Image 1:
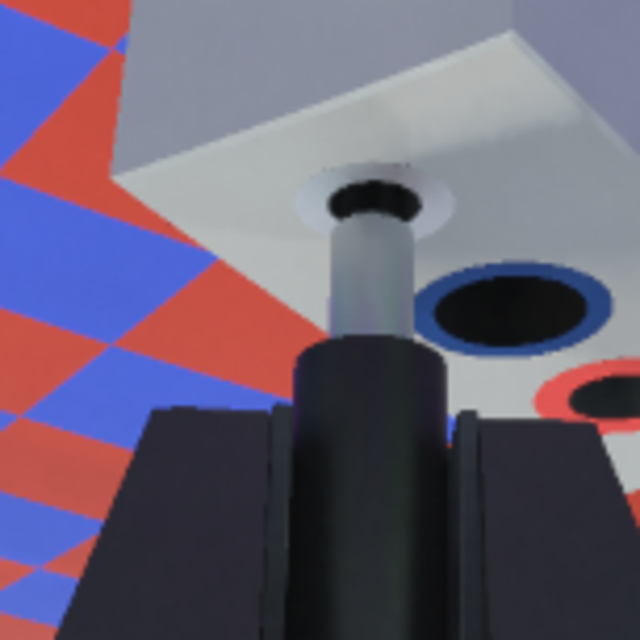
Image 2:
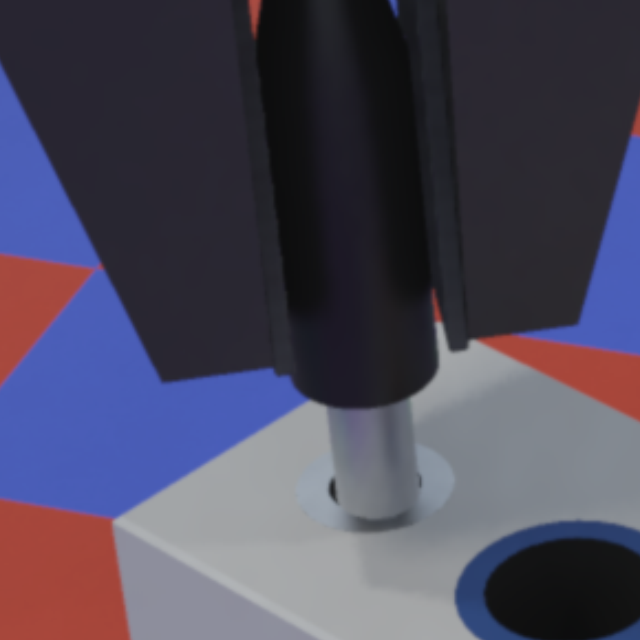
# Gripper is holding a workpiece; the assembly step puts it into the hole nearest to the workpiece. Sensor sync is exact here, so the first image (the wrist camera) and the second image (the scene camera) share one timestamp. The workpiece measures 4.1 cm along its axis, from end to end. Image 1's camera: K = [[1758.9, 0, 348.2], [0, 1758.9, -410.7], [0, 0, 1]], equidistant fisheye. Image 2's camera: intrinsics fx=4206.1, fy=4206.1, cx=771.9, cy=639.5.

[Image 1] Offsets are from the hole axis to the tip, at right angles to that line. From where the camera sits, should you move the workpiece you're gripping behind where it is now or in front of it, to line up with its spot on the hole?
In front

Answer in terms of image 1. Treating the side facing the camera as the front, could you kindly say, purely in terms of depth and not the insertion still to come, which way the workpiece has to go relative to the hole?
Toward the front
